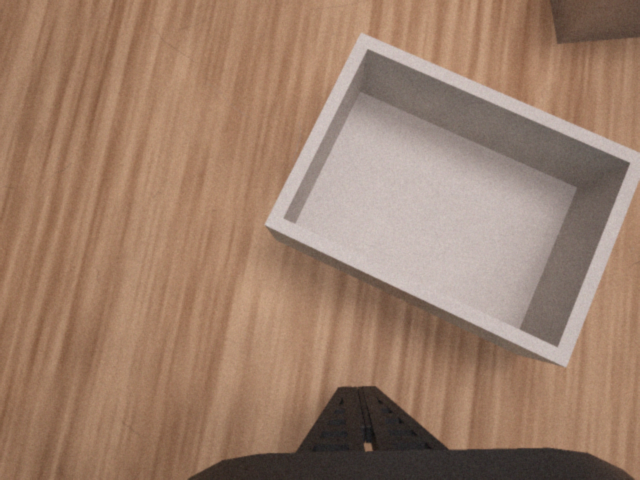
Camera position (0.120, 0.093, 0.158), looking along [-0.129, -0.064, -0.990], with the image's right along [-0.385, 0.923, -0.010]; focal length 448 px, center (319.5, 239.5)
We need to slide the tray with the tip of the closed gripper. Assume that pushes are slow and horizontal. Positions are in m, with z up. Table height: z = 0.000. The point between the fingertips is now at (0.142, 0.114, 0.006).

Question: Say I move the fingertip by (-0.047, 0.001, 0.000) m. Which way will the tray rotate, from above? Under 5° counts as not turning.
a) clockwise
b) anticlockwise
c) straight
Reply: c

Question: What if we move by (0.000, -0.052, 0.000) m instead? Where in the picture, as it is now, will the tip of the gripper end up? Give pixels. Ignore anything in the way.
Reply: (213, 331)
